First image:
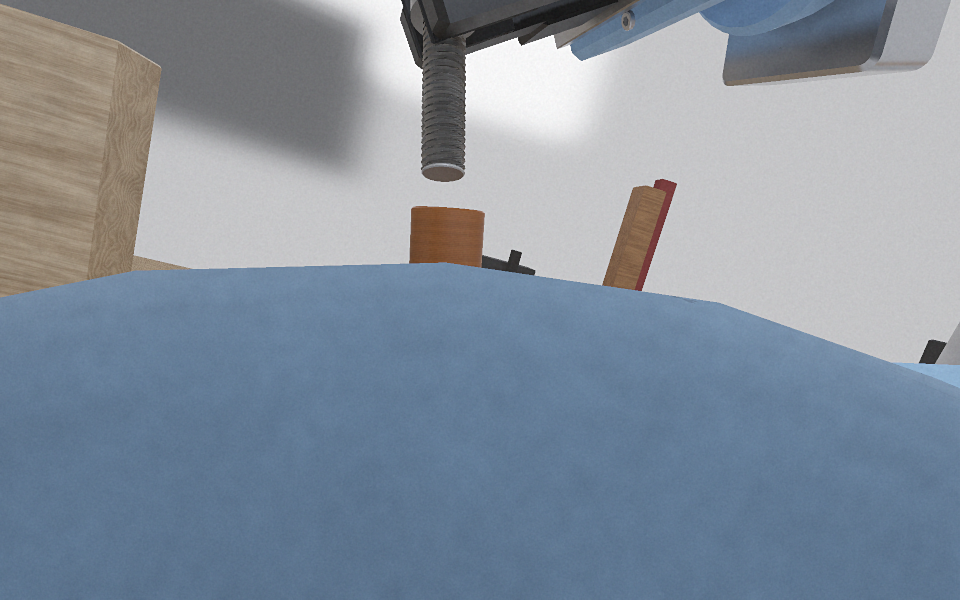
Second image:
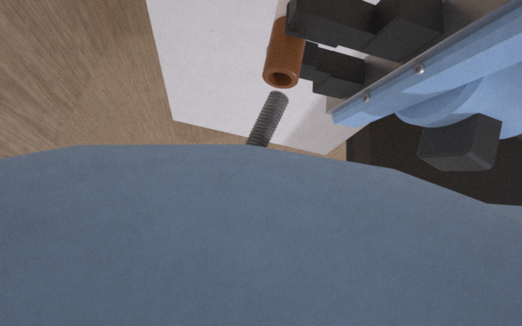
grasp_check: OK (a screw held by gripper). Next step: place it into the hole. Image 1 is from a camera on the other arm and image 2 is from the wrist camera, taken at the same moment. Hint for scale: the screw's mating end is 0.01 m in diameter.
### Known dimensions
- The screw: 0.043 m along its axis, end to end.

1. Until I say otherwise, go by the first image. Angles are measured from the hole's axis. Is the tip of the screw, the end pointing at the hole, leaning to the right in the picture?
Yes
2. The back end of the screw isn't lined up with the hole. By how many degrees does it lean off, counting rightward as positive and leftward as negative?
-2°
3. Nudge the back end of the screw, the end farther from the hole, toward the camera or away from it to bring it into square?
Toward the camera
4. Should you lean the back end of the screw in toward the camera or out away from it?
toward
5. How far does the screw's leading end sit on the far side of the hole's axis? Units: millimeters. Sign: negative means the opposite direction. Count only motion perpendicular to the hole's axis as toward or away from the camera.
-1.9
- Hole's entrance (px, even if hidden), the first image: [448, 209]
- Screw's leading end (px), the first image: [443, 174]
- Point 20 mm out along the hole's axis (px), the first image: [453, 117]
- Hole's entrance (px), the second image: [279, 79]
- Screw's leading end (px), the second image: [279, 96]
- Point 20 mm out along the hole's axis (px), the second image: [271, 120]
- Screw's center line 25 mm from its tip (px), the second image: [256, 144]
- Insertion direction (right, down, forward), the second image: [0.19, -0.96, 0.18]
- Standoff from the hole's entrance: 7.3 mm
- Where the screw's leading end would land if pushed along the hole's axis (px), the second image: [282, 82]
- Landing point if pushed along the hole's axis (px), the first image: [441, 208]
